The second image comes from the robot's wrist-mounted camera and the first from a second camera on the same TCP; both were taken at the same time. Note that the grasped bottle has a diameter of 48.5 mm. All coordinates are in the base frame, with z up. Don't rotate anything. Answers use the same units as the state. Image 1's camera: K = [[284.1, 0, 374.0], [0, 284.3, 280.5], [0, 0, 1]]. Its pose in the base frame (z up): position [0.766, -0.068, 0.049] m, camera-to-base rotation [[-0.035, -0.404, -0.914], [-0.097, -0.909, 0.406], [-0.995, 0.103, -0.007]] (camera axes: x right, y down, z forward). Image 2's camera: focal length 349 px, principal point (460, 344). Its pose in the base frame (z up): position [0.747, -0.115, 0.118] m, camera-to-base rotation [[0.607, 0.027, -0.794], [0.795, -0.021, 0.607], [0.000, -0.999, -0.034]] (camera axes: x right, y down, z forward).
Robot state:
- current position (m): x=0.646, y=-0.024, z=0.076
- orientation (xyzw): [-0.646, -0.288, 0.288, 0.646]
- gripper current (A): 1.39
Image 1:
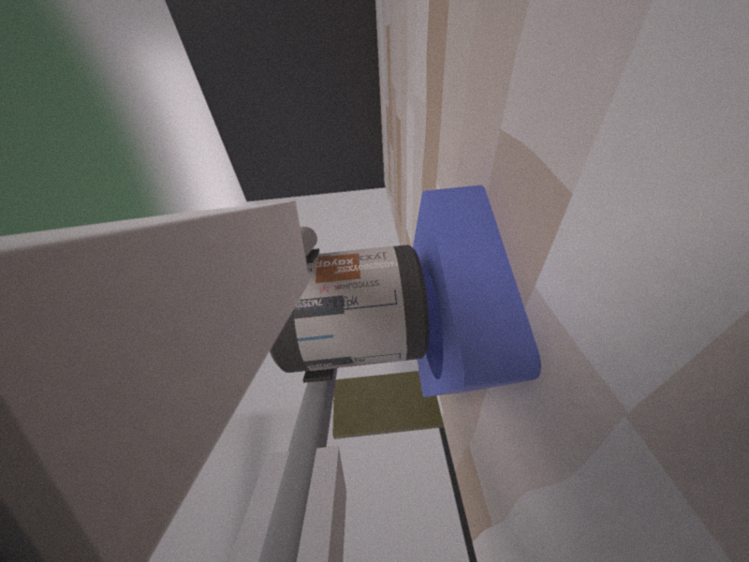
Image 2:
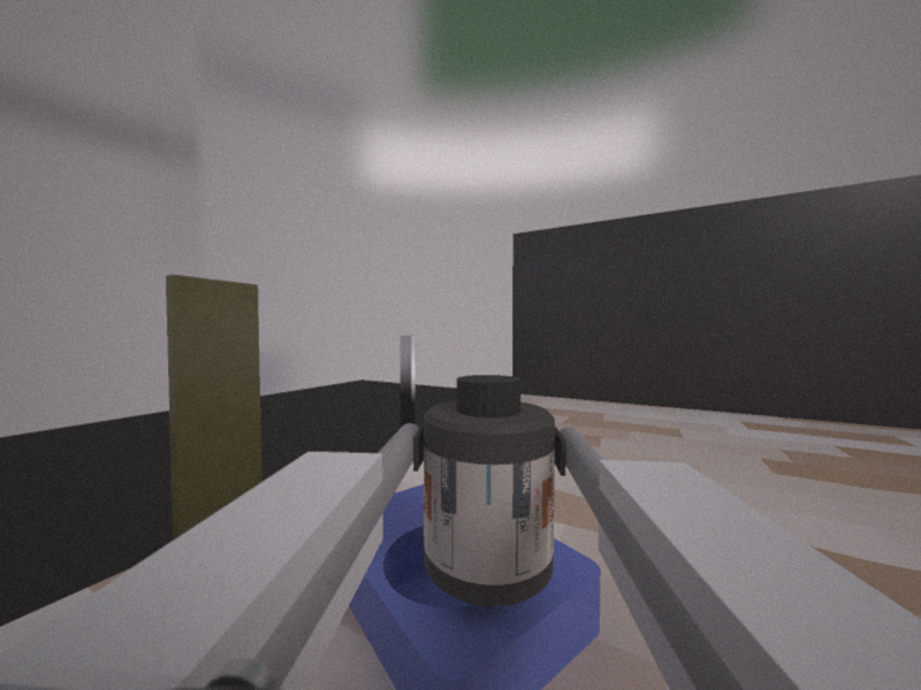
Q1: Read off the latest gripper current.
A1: 1.39 A

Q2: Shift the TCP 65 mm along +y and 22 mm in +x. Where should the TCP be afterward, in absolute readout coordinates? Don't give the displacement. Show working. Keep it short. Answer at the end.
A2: Now at x=0.646, y=-0.024, z=0.076
Move by x=0.022, y=0.065, z=0.000
x: 0.646 + 0.022 = 0.668
y: -0.024 + 0.065 = 0.041
z: 0.076 + 0.000 = 0.076
So: x=0.668, y=0.041, z=0.076
